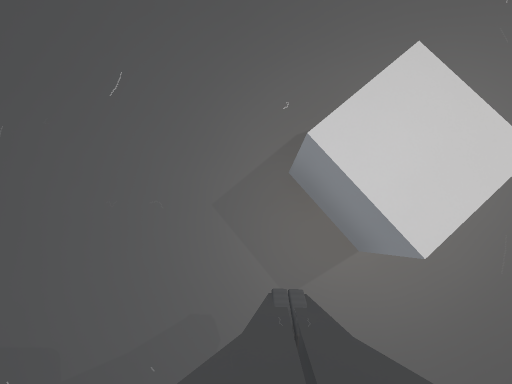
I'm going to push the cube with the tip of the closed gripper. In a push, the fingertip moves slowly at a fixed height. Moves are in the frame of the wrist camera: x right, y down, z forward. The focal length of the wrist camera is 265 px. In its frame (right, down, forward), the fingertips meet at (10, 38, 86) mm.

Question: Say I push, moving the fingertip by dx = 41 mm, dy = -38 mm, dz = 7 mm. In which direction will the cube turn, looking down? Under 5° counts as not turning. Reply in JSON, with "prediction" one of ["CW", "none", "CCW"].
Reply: {"prediction": "CCW"}

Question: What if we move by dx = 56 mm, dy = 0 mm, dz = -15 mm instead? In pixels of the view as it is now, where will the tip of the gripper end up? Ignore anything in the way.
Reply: (505, 334)

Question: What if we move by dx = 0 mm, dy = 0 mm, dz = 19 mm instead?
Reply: (280, 287)
